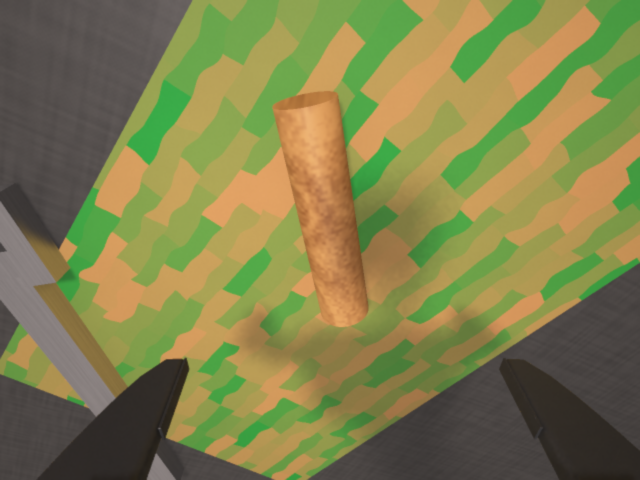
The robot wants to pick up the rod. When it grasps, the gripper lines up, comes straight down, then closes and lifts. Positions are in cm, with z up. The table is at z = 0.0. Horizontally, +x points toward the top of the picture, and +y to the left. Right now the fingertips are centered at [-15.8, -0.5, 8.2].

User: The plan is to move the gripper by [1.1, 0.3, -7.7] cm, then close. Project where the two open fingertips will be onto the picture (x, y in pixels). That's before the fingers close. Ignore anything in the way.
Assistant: [225, 215] and [432, 216]

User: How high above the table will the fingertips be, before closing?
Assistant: 0.4 cm

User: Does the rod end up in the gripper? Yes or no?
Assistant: Yes
